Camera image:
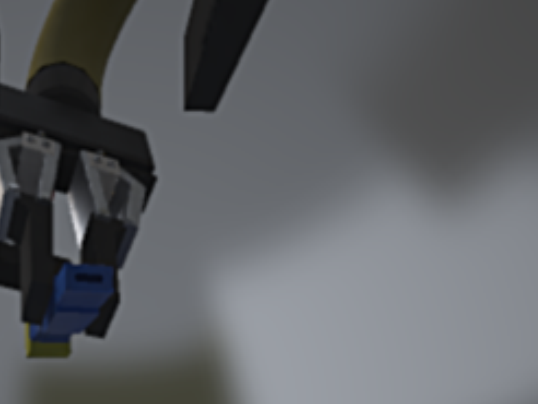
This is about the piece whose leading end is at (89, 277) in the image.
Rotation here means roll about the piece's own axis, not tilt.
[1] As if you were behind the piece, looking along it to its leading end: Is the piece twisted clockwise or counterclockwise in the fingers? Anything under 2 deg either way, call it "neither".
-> clockwise
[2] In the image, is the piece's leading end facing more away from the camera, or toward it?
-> toward
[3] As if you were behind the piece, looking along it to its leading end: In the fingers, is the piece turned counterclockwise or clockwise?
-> clockwise
